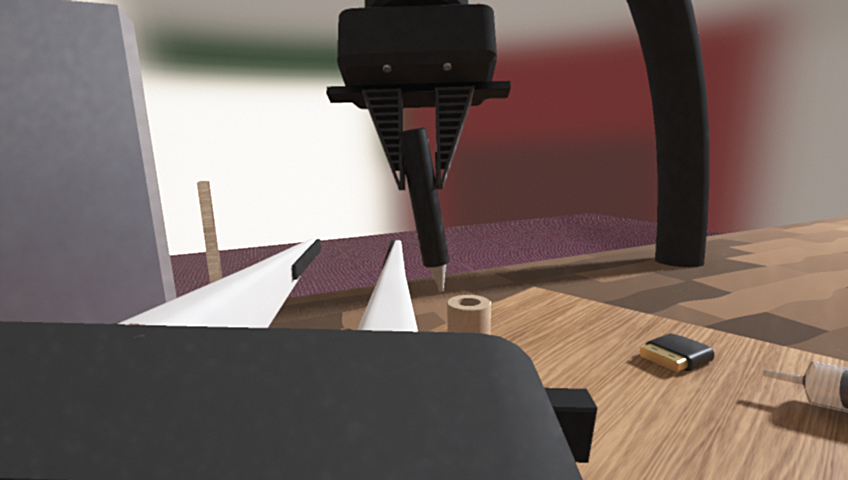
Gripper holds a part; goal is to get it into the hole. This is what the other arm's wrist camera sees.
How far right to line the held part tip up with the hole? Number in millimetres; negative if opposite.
16.3

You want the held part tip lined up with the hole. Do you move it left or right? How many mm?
16.3 mm right

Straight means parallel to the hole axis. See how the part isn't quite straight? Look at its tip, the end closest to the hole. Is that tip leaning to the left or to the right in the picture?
Right

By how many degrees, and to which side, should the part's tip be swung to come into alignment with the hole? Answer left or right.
9 degrees, left

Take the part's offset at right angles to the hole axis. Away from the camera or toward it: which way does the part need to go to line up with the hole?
toward

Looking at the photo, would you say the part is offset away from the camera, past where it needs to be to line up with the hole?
Yes
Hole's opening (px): (468, 301)
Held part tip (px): (441, 290)
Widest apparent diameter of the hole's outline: 24 px
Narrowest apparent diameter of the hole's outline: 8 px
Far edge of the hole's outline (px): (468, 297)
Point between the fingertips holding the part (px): (420, 187)
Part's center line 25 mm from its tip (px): (434, 251)
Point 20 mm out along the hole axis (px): (468, 269)
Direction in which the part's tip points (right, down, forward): [0.18, 0.96, 0.19]
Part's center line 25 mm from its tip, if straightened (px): (440, 250)
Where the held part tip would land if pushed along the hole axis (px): (441, 298)
